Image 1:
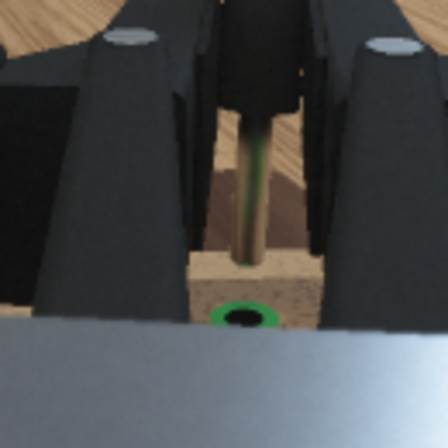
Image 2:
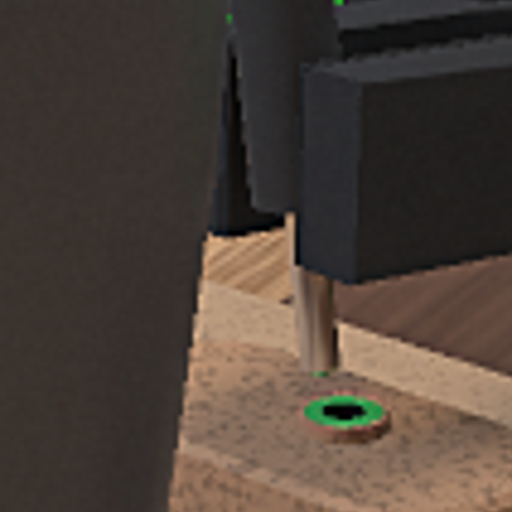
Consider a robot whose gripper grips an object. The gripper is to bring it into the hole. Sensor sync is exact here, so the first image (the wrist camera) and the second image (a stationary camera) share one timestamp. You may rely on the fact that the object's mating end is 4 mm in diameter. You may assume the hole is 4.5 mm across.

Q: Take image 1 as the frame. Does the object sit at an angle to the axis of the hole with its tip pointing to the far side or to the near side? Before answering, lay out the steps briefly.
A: Tip at [246, 263]
20 mm back along its center line: [258, 88]
If it were straight, that would be at [248, 92]
The difference has a component of 5.3 px to the far side
At about 2.67 px/mm, that's 5.3 / 2.67 = 2.0 mm
Its back end leans asin(2.0 / 20) = 6° that way, so its tip points to the near side
Final answer: Near side

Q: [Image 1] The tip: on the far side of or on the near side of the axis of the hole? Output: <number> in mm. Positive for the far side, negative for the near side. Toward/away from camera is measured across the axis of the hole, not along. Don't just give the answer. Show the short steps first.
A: Image 1: tip at [246, 263], hole at [244, 318]
Image 2: tip at [320, 370], hole at [343, 411]
Let g be the gap along the axis, d the offset away from image 1's camera, and s the offset to the right in image 1
s ≈ 0.1 mm
In image 1 it looks 5.9 mm out along the axis: 0.89 g + 0.46 d = 5.9
In image 2 it looks 3.9 mm out along the axis: 0.93 g - 0.25 d + 0.28 s = 3.9
Solving: g = 5.0 mm, d = 3.1 mm
Final answer: 3.1

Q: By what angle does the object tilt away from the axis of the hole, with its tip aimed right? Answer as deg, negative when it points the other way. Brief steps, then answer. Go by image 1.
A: Tip at [246, 263]
20 mm back along its center line: [258, 88]
If it were straight, that would be at [248, 92]
The difference has a component of 10.0 px right
At about 8.84 px/mm, that's 10.0 / 8.84 = 1.1 mm
Its back end leans asin(1.1 / 20) = 3° that way, so its tip points left
Final answer: -3
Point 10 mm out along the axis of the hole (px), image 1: [245, 232]
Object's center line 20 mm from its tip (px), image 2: [300, 177]
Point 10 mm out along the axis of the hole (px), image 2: [345, 316]
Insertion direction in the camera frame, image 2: [-0.05, 0.96, 0.29]
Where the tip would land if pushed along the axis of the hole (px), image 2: [319, 418]
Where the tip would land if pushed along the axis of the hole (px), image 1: [245, 305]
